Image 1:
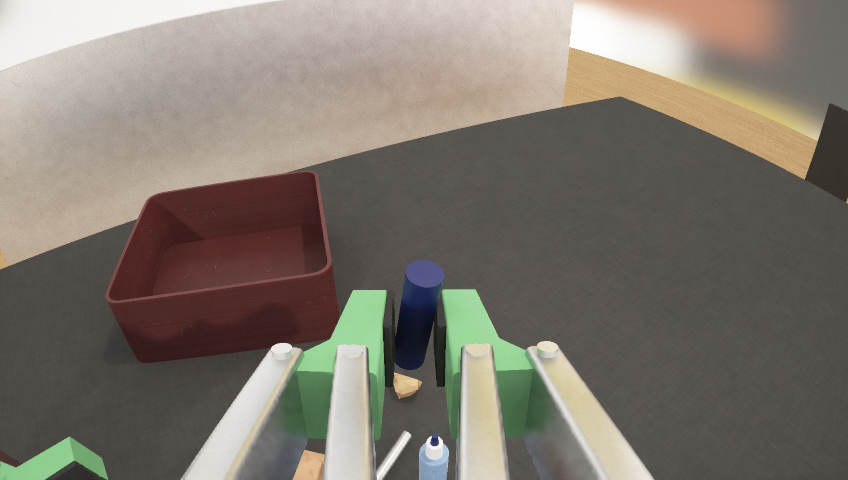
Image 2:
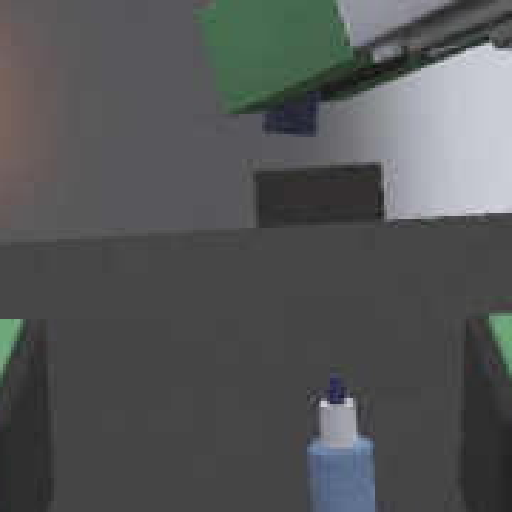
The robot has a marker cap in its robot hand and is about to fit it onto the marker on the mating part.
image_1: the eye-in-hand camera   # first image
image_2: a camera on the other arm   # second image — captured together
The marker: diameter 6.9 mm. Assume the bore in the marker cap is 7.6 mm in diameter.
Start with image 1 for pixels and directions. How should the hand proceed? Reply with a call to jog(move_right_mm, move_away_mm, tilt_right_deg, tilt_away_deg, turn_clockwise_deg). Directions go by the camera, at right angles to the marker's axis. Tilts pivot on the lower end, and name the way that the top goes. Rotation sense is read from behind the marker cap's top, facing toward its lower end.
jog(9.1, 0.3, -7, 6, 0)
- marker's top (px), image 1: x=434, y=435
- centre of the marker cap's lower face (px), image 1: x=408, y=357
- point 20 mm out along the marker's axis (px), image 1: x=436, y=405
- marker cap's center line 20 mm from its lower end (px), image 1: x=416, y=315
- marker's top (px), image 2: x=335, y=375
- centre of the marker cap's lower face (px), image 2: x=288, y=133
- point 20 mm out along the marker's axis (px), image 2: x=327, y=267
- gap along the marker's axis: 45.5 mm
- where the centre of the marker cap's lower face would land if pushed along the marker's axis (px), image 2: x=306, y=387
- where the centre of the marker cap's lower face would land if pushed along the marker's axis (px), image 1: x=410, y=436
